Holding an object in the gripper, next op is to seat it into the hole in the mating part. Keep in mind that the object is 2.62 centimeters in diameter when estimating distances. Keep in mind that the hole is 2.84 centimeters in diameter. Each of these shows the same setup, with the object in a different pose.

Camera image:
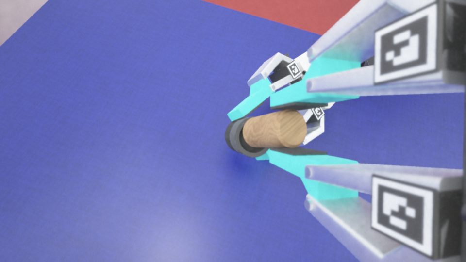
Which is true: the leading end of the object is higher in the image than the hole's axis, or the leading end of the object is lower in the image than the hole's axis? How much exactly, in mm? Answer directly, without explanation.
Higher, 4.1 mm
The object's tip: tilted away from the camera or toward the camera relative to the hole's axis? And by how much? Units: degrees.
Toward, 8.3 deg
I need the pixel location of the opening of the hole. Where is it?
(254, 137)
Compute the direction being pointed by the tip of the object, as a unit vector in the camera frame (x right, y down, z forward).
[-0.40, 0.07, 0.91]

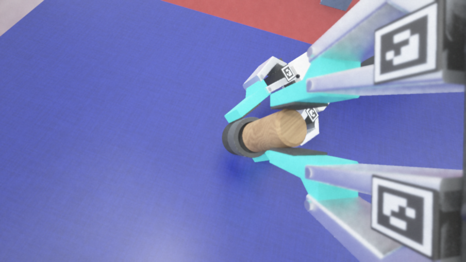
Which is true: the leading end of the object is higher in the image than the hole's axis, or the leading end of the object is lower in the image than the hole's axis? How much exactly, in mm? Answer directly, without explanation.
0.0 mm
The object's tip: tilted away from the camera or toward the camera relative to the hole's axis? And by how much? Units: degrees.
Toward, 6.7 deg
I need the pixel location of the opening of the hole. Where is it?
(253, 137)
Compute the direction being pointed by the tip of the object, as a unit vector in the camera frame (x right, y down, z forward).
[-0.41, 0.17, 0.90]

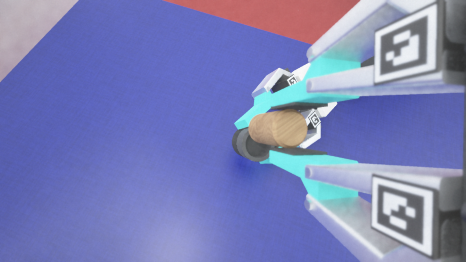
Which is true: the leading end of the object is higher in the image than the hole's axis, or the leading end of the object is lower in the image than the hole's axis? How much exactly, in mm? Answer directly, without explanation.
Higher, 15.2 mm
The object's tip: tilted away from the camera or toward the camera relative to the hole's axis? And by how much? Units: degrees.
Away, 0.4 deg
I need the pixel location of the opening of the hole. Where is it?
(258, 144)
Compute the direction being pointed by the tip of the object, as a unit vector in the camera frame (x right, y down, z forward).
[-0.25, -0.01, 0.97]

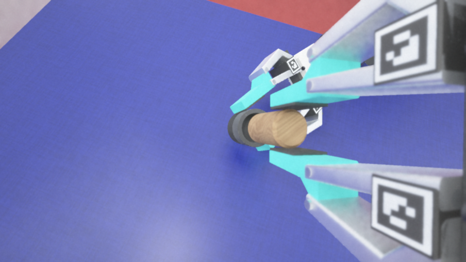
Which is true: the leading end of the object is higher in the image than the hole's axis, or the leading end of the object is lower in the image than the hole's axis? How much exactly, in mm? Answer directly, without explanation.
Lower, 0.4 mm
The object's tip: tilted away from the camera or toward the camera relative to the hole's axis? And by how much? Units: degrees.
Away, 0.2 deg
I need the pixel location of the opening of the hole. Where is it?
(256, 127)
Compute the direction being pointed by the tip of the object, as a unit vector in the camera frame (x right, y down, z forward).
[-0.26, -0.01, 0.97]

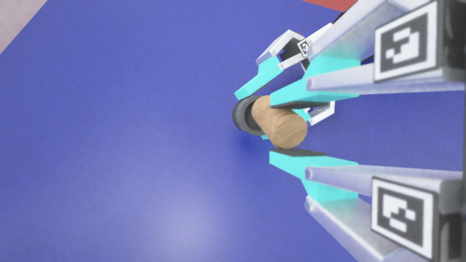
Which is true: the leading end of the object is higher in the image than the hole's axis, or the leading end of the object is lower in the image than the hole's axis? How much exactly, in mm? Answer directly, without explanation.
Higher, 5.9 mm
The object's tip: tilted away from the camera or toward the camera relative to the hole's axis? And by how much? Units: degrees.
Toward, 0.8 deg
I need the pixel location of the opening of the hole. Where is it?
(259, 115)
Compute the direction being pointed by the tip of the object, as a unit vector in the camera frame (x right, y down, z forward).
[-0.17, -0.42, 0.89]

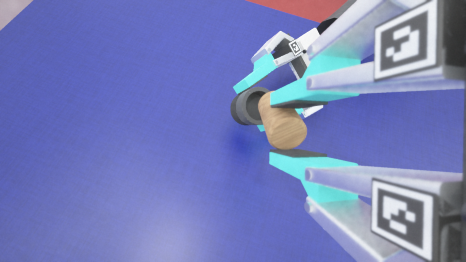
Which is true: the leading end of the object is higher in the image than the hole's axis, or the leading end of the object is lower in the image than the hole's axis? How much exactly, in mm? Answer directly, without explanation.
Lower, 1.3 mm
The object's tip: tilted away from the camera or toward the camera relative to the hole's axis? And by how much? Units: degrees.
Away, 22.0 deg
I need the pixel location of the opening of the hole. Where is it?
(259, 105)
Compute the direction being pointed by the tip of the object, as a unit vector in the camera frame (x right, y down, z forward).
[-0.02, -0.53, 0.85]

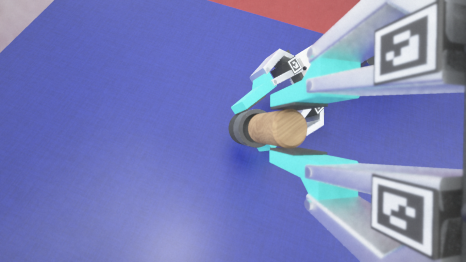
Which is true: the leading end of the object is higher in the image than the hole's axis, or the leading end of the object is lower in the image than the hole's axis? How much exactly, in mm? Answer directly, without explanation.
0.0 mm
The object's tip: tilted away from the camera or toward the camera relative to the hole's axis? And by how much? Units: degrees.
0.0 deg
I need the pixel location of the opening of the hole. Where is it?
(257, 128)
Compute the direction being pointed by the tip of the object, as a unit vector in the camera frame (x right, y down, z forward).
[-0.25, -0.01, 0.97]

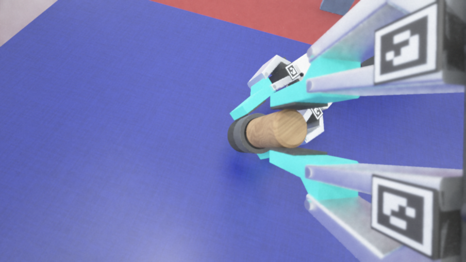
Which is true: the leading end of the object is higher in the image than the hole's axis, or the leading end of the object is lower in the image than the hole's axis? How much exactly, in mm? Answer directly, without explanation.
Higher, 0.5 mm
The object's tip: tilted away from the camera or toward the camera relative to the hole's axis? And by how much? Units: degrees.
0.0 deg
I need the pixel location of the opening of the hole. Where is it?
(259, 133)
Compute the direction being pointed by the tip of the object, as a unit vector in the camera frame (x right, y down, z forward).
[-0.30, 0.08, 0.95]
